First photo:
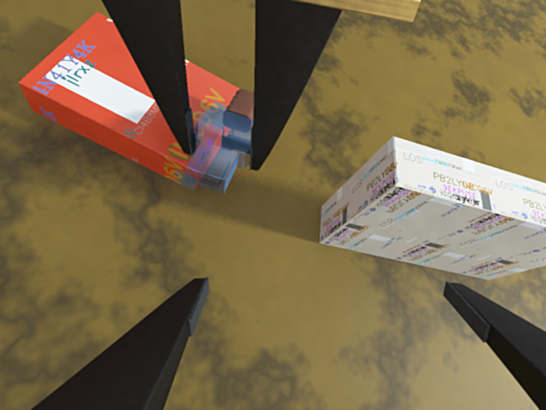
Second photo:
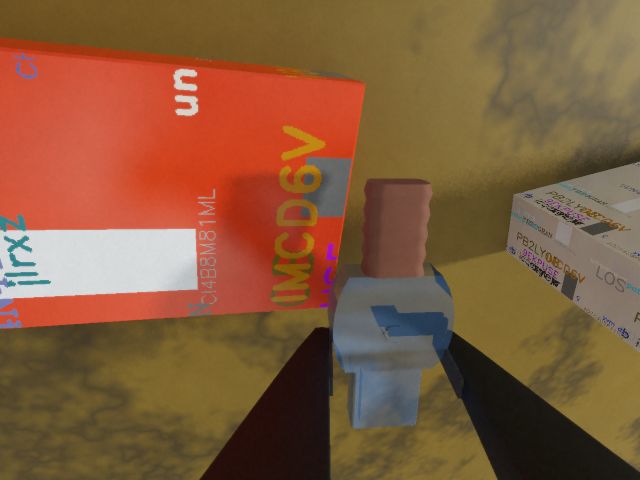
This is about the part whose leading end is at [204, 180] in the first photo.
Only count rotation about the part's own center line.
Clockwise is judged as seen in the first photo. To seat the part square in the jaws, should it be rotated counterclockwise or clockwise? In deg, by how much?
Counterclockwise, 6 deg

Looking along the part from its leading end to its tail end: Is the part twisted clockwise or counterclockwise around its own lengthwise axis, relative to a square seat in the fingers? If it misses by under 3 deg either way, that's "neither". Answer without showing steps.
Clockwise
